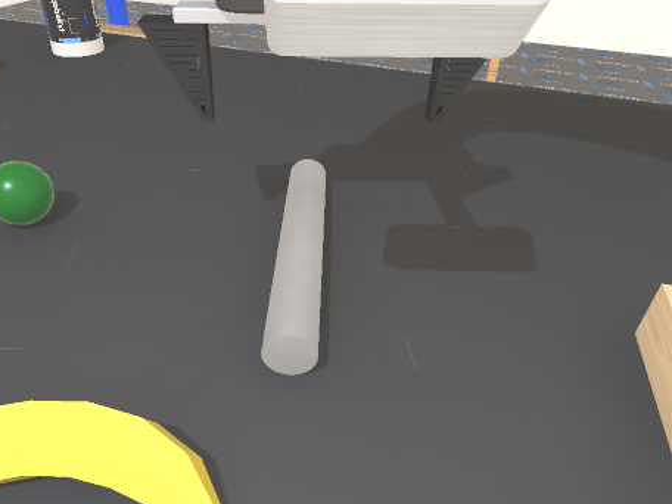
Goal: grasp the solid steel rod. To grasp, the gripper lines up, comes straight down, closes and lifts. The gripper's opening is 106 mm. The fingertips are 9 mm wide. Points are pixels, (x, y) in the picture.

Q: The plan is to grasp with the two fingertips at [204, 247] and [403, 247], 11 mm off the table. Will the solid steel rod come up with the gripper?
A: Yes
